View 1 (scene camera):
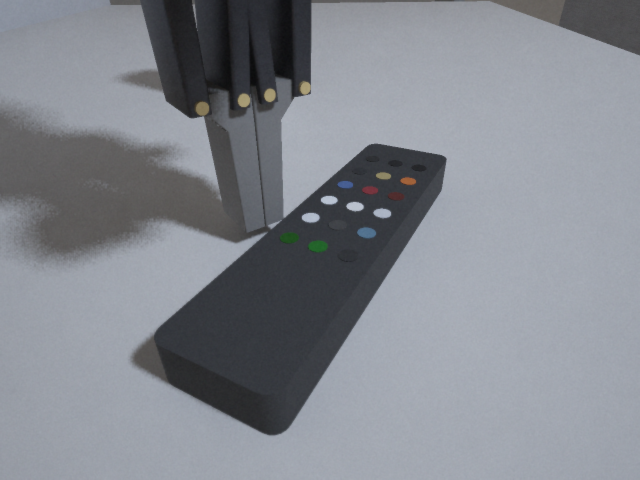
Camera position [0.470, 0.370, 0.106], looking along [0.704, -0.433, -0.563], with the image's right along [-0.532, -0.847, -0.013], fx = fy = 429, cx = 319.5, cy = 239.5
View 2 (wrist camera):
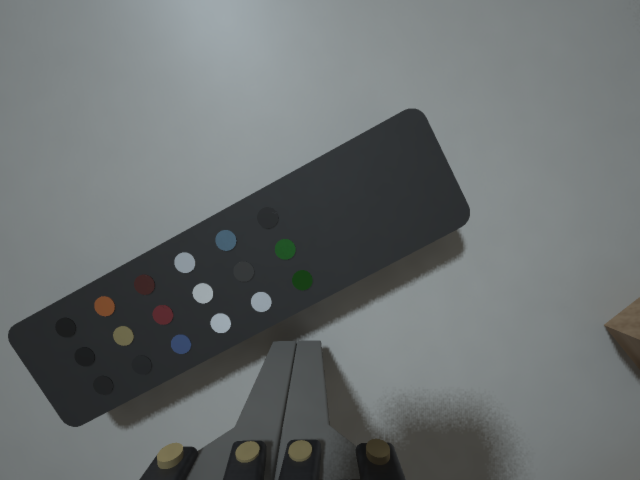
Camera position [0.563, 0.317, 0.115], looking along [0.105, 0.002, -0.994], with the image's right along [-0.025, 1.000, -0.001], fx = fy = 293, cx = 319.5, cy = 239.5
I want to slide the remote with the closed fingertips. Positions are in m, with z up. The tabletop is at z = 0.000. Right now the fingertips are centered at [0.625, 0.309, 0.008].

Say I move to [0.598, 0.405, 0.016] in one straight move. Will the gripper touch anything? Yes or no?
No

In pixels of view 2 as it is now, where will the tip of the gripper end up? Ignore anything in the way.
[571, 316]

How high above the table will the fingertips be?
0.016 m

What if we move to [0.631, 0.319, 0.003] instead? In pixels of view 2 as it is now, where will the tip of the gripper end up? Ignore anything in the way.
[322, 377]

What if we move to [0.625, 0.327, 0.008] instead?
[342, 370]

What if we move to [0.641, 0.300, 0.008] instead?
[271, 407]

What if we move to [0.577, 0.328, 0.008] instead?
[351, 246]

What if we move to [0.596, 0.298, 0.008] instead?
[268, 295]
